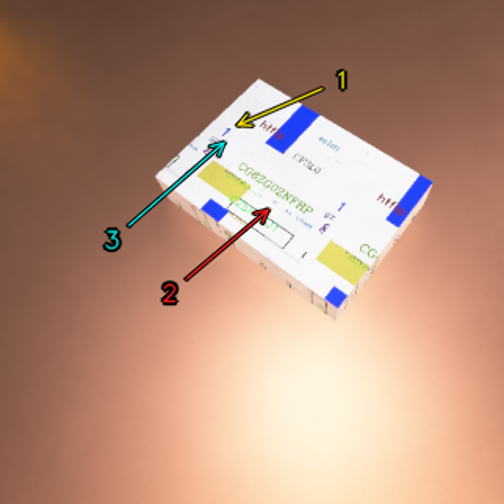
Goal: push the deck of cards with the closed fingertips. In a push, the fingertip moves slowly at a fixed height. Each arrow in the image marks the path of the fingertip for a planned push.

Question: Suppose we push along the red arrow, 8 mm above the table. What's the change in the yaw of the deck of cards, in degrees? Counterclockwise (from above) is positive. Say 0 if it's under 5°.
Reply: 0
